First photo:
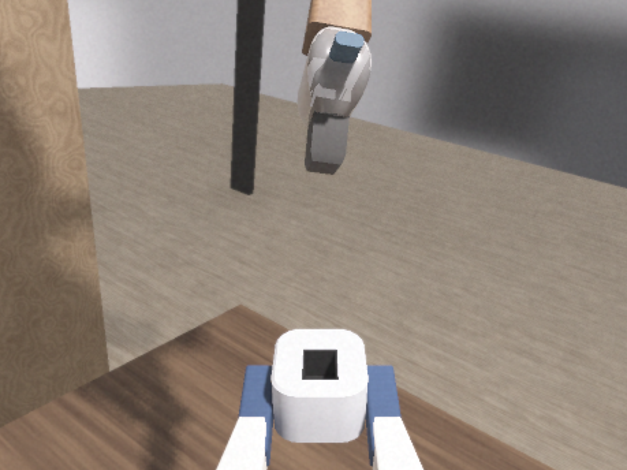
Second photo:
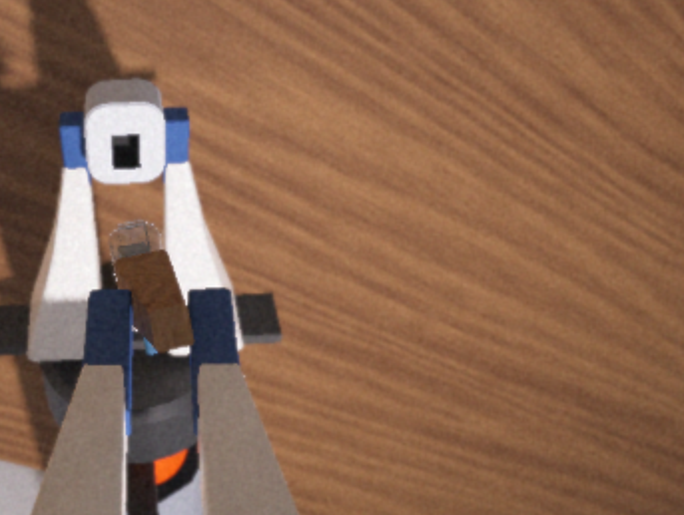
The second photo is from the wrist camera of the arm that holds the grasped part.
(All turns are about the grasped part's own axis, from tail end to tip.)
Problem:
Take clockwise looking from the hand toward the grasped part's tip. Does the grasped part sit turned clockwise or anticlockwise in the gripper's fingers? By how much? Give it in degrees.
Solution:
10 degrees anticlockwise
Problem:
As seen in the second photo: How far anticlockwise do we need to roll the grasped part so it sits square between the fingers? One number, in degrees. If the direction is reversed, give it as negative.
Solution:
-10
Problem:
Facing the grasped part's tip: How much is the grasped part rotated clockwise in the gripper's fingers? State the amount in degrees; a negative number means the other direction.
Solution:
10
